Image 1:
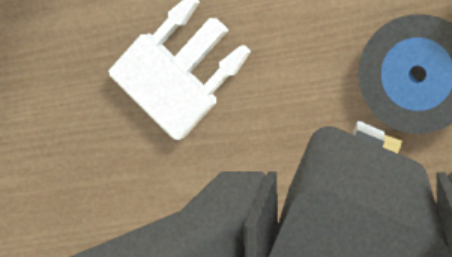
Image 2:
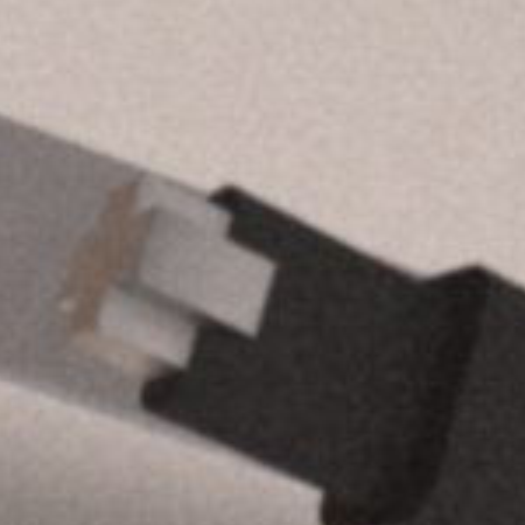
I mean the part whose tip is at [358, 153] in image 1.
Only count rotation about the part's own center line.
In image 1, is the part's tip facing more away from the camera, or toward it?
away
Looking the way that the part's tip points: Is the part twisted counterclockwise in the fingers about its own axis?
no
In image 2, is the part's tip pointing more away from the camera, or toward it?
toward
